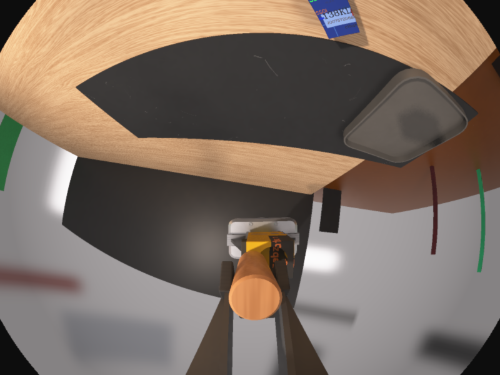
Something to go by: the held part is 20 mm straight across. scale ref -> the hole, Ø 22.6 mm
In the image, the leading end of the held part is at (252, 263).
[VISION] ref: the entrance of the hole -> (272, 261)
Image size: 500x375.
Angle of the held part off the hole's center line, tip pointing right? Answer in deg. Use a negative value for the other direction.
-2.4

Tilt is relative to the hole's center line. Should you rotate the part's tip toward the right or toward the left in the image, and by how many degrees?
Toward the right, 2.4°
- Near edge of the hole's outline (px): (270, 246)
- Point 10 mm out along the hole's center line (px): (274, 265)

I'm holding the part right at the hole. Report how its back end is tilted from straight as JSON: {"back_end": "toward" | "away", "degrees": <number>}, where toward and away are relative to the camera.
{"back_end": "toward", "degrees": 5.0}

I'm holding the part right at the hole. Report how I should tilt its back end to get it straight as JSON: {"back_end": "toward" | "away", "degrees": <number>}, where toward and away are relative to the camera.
{"back_end": "away", "degrees": 5.0}

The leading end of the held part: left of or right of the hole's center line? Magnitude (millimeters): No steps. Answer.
Left, 15 mm

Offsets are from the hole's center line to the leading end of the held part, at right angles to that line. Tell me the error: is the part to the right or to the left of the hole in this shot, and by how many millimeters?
To the left, 15 millimeters
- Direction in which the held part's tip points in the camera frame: [-0.01, 0.23, 0.97]
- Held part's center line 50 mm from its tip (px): (254, 286)
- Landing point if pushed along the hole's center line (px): (252, 262)
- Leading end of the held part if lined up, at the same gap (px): (273, 262)
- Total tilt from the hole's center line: 5.5°
